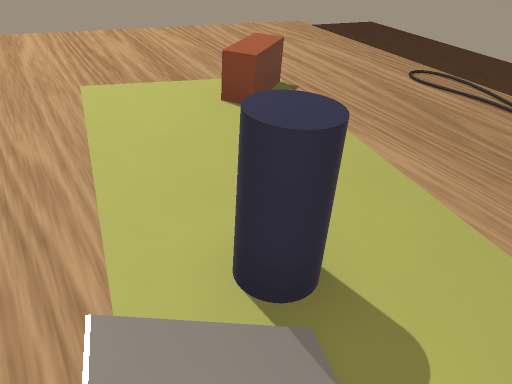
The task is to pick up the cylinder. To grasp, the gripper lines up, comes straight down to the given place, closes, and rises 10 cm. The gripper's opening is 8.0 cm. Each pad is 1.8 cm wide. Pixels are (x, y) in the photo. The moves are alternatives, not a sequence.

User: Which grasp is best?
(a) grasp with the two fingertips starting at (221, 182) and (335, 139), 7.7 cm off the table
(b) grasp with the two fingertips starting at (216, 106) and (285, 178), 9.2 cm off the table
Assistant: (a)

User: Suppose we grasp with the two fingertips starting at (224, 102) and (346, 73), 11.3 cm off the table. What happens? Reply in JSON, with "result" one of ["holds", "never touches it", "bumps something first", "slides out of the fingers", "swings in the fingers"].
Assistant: {"result": "never touches it"}

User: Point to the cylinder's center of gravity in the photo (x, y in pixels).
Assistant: (284, 198)

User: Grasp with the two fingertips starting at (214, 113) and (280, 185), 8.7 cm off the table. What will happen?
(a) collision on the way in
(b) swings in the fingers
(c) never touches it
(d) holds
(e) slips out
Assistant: e

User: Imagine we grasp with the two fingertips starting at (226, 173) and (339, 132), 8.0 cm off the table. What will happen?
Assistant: It's held firmly, and lifts cleanly.

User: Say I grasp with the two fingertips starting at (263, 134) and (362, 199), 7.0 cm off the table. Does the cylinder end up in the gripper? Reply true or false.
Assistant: true

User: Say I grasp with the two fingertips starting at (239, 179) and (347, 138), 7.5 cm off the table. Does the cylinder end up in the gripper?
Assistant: Yes

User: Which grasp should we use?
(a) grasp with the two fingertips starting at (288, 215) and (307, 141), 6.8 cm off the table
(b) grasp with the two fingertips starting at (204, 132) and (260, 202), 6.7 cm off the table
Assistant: (a)
